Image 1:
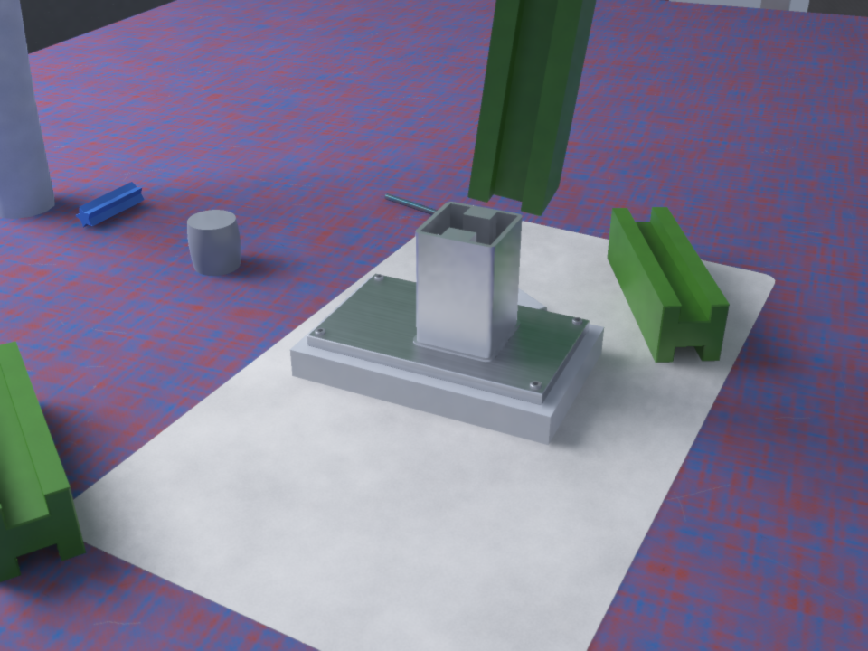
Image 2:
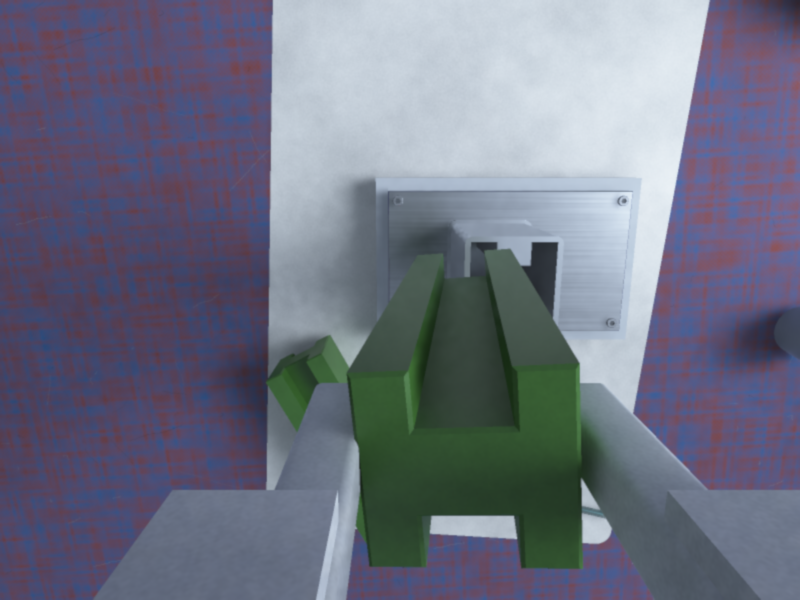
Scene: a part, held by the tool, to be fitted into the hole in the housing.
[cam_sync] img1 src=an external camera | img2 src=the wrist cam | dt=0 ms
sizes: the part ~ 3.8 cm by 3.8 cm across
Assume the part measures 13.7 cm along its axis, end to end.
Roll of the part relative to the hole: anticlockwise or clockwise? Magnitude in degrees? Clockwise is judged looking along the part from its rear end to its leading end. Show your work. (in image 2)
Across its leading end, its midline runs from [423, 299] to [510, 293]
Matched to the hole, that would run from [423, 295] to [510, 297]
So it's rolled about 5° anticlockwise
=> 5° anticlockwise
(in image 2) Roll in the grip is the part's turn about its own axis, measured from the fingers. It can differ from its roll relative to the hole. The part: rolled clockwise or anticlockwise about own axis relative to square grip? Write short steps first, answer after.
Across its leading end, its midline runs from [423, 299] to [510, 293]
Square in the fingers, that would run from [423, 295] to [510, 297]
So it's rolled about 5° anticlockwise
=> Anticlockwise
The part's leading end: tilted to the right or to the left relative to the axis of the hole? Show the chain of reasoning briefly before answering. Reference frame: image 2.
Leading end at [466, 296]
50 mm back along its center line: [466, 330]
If it were straight, that would be at [485, 330]
The difference has a component of 18.4 px to the left
At about 3.04 px/mm, that's 18.4 / 3.04 = 6.1 mm
Its rear end leans asin(6.1 / 50) = 7° that way, so its leading end points to the right
=> Right
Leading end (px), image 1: [514, 193]
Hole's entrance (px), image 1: [469, 223]
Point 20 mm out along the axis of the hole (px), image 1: [470, 188]
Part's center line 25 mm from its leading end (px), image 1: [522, 147]
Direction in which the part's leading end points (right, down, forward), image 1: [-0.11, 0.83, 0.55]
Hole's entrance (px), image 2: [512, 285]
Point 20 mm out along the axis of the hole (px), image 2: [522, 294]
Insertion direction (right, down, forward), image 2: [0.00, -0.23, 0.97]
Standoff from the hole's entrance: 21.2 mm
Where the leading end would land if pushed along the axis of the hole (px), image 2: [460, 286]
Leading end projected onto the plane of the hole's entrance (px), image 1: [512, 231]
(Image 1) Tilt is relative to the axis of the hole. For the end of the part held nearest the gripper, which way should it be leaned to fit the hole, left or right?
left
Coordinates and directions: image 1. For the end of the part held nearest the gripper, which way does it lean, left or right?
right
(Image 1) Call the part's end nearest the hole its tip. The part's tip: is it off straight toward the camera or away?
Away, by 2°.
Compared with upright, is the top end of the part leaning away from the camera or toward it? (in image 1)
toward
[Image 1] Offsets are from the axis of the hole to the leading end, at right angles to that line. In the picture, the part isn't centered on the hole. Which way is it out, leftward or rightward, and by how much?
Rightward, 22.4 mm
